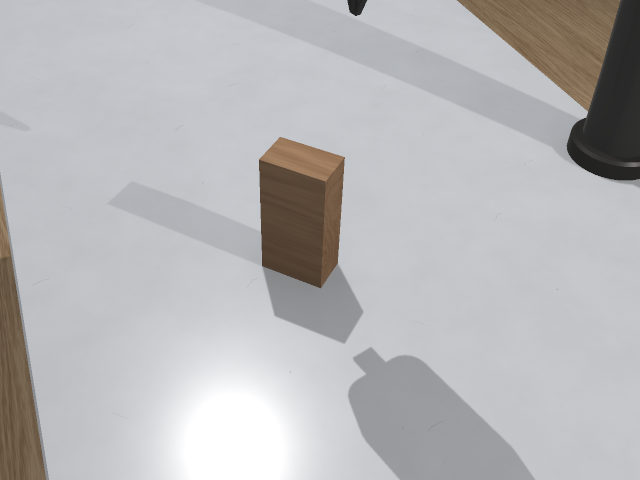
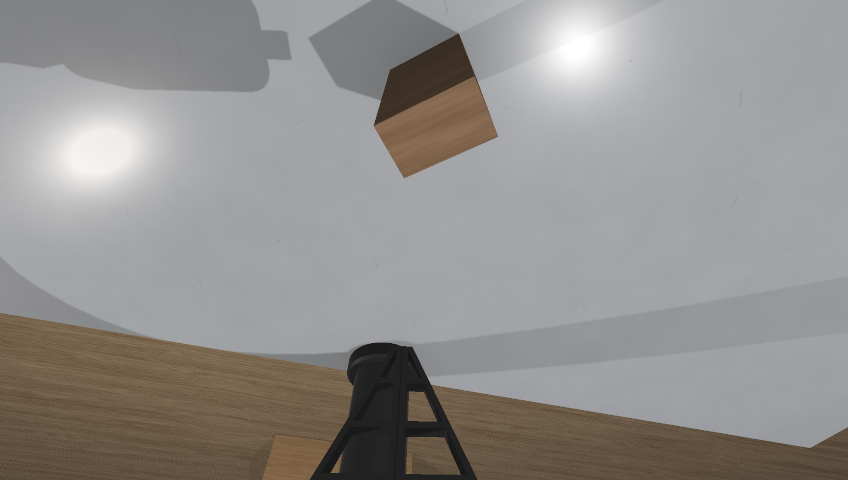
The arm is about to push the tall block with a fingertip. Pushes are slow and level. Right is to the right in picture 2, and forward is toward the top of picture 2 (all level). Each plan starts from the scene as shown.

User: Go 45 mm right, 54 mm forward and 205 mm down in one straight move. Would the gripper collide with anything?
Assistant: Yes.

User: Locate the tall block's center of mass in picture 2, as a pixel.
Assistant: (434, 97)

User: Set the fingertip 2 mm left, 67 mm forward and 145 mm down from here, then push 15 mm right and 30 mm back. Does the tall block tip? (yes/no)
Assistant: yes

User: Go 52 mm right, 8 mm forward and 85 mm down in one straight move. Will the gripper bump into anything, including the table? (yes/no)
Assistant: no
